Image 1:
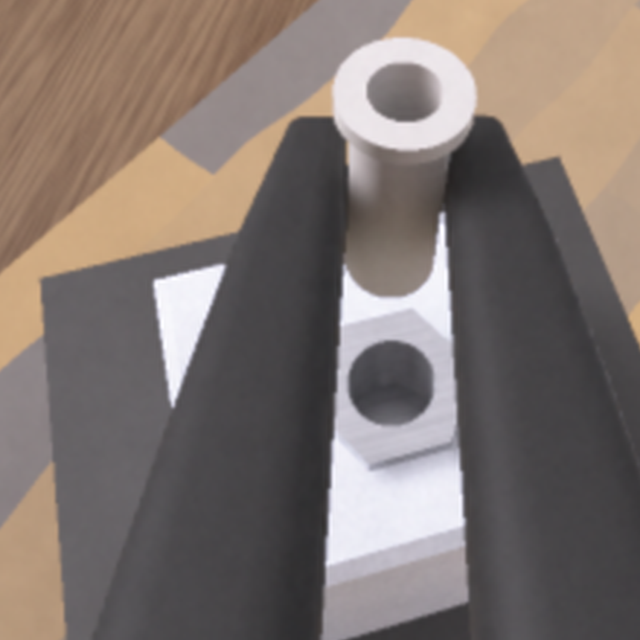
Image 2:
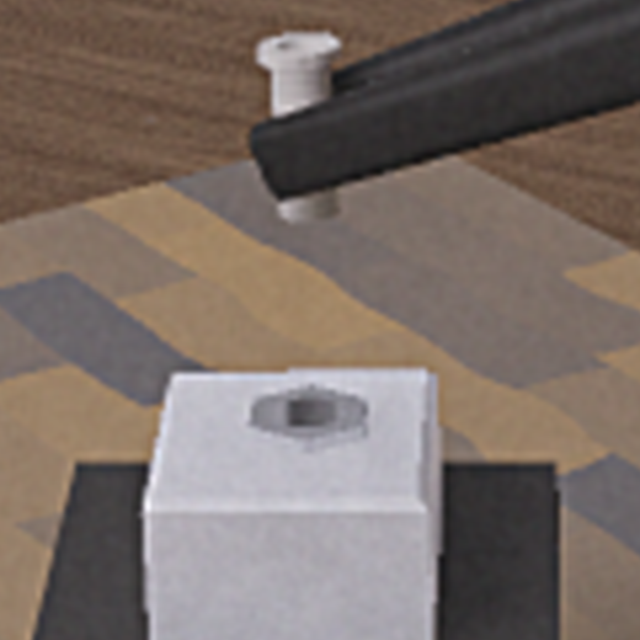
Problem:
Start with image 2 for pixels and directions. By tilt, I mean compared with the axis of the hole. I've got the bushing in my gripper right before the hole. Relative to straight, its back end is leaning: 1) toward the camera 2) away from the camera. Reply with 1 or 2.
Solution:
2
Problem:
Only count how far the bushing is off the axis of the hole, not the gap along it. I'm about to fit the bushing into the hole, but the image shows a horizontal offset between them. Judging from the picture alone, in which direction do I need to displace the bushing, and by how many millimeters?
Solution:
Left, 1.5 mm.
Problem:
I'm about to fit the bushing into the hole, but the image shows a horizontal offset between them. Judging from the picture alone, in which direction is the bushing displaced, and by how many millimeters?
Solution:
Right, 1.5 mm.
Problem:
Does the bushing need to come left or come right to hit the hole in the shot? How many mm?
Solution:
Left, 1.5 mm
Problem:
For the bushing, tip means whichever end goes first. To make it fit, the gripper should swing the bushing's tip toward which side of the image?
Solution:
Left
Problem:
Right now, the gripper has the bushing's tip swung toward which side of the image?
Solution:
Right
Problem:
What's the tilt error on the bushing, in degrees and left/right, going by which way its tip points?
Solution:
2° right
